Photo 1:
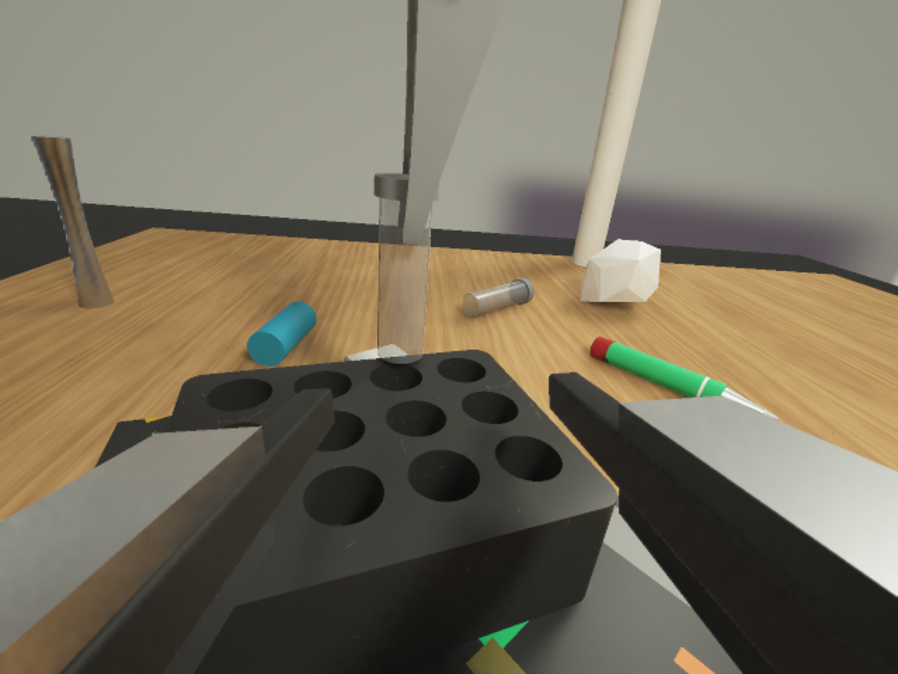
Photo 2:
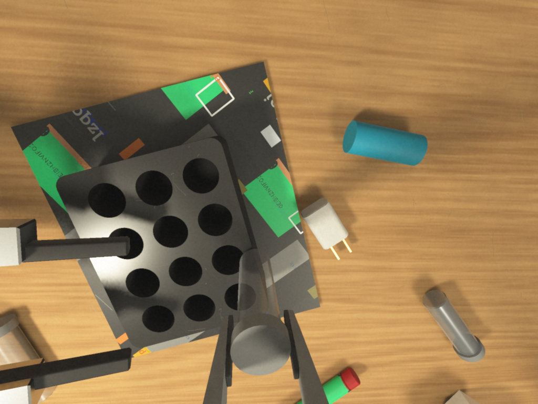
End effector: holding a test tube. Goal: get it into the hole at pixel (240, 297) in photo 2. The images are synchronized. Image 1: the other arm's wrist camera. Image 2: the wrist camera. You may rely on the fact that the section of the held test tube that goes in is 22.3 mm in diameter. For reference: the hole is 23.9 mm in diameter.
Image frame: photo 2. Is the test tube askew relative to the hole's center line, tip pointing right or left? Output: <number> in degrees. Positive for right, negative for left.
0
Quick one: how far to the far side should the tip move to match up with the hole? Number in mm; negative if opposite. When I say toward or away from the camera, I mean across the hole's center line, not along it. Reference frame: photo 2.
29.4
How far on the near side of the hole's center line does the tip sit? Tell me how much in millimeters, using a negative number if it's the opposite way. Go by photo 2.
29.4
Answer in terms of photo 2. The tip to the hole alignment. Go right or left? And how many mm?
11.2 mm left
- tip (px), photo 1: (400, 354)
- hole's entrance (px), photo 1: (461, 369)
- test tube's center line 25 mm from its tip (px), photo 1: (401, 307)
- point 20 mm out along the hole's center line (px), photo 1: (465, 331)
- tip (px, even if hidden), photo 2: (255, 262)
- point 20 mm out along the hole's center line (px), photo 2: (239, 314)
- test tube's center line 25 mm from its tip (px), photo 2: (256, 280)
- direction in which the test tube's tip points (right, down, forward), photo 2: [-0.08, -0.26, 0.96]
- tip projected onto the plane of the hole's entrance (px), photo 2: (254, 261)
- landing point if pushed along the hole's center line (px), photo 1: (399, 356)
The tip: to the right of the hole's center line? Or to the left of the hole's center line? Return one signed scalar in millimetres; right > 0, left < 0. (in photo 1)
-30.4
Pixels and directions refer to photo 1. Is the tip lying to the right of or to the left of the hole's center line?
left
